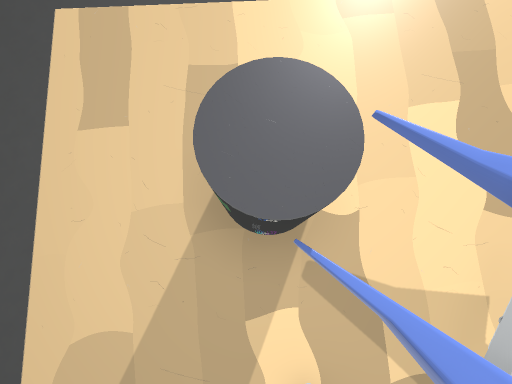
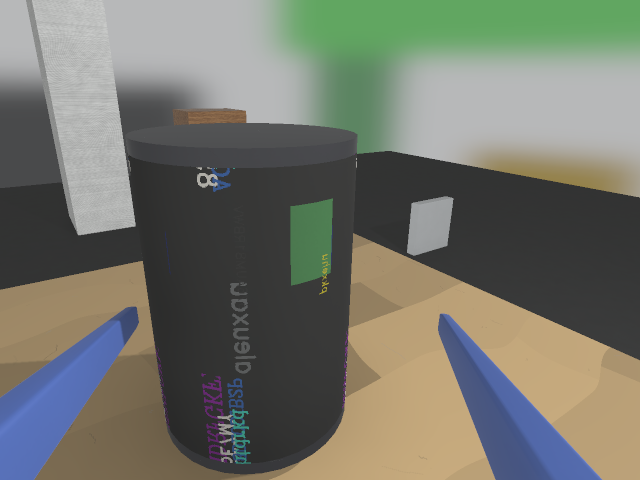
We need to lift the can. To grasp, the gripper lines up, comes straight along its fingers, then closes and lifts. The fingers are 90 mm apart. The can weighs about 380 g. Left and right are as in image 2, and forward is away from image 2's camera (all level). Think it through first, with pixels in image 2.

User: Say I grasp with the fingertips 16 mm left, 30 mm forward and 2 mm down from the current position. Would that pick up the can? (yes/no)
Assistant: Open fingertips: [127, 278] and [371, 284]
Their height above the table: 57 mm
Way in: clear.
The fingers overlap it by 33 mm from their tips.
Width at the pads: 72 mm
Once gripped, the pads press on it about 5° from head-on.
Weight: about 380 g
Center of mass: [252, 281]
The pads can hold that.
Answer: yes
